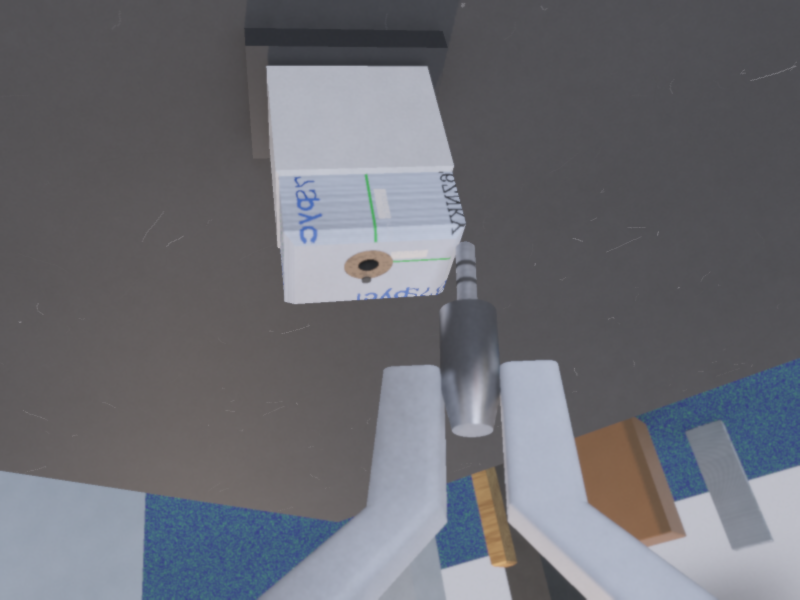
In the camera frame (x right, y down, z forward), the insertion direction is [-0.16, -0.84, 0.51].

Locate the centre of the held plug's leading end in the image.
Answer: (464, 245)
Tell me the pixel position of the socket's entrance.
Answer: (368, 264)
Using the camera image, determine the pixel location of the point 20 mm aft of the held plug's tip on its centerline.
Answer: (469, 344)
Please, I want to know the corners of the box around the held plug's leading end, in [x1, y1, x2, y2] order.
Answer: [458, 241, 471, 249]
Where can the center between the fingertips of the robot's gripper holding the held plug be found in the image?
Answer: (470, 381)
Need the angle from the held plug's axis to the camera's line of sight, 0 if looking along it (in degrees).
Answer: 56
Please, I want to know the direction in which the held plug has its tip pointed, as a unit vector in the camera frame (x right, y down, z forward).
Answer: [0.01, -0.87, 0.50]
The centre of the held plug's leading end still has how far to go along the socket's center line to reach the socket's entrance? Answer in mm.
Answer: 3.3 mm
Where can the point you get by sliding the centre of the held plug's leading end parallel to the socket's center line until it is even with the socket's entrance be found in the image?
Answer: (461, 231)
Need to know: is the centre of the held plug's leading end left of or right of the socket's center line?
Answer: Right
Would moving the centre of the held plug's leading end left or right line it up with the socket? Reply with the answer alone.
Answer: Left
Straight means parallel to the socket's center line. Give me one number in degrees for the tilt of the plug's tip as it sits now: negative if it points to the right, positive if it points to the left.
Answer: -10°
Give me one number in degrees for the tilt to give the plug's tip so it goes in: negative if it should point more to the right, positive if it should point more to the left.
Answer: +10°
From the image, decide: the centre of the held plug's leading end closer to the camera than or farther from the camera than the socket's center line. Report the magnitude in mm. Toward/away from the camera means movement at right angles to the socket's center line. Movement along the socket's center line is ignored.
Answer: 4.5 mm closer
